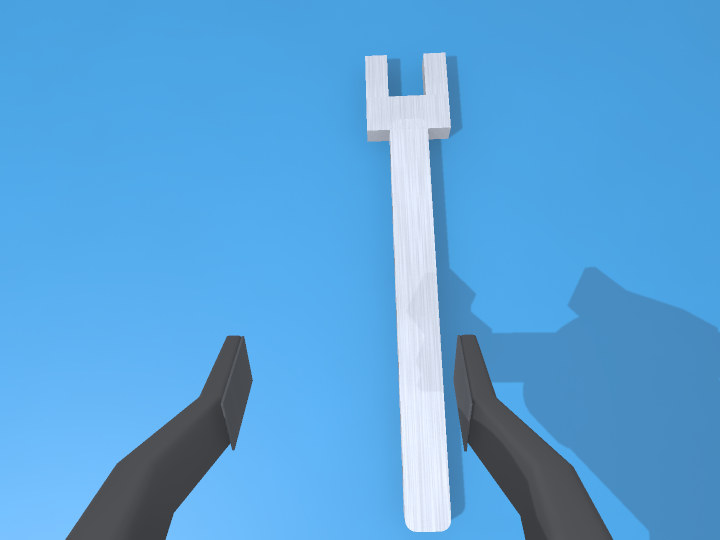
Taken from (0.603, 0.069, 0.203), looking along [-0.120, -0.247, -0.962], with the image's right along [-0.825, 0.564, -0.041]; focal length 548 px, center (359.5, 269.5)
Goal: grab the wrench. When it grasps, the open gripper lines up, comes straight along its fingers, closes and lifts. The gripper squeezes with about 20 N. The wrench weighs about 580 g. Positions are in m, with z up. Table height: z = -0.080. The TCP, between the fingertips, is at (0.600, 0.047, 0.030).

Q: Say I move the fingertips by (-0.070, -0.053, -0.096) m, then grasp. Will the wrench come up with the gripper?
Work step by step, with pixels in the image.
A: Open fingertips: (353, 220) and (478, 218)
Their height above the table: 0.014 m
Way in: clear.
The fingers overlap it by 0.009 m from their tips.
Width at the pads: 0.020 m
Once gripped, the pads press on it head-on.
Weight: about 580 g
Center of mass: (413, 246)
The pads can hold that.
Answer: Yes.

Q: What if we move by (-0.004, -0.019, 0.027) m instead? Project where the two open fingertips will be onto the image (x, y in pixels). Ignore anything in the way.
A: (203, 282) and (438, 280)

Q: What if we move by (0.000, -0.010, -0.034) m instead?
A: (256, 347) and (427, 346)

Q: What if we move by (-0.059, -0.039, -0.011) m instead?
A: (337, 182) and (516, 180)

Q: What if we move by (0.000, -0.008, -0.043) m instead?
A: (264, 354) and (429, 354)
